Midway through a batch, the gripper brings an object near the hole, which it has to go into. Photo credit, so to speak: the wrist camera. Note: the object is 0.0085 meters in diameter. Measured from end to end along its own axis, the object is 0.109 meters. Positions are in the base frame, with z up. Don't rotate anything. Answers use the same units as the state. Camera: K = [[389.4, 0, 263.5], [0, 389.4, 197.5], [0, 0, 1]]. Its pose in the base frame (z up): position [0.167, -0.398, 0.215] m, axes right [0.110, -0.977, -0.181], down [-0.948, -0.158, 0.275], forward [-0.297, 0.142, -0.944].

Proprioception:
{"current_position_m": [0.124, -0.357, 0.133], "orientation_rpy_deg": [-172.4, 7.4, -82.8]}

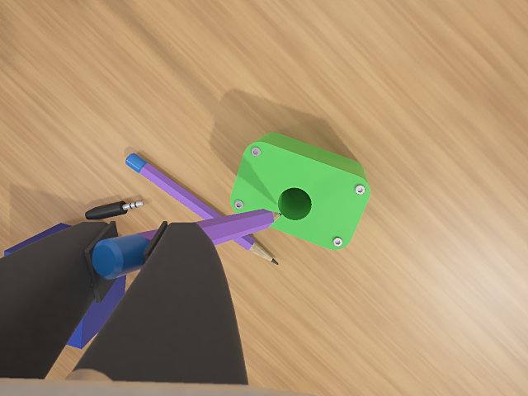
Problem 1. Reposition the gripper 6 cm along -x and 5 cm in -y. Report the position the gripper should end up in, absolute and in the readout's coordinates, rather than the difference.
[0.064, -0.407, 0.133]
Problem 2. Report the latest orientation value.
[-172.4, 7.4, -82.8]
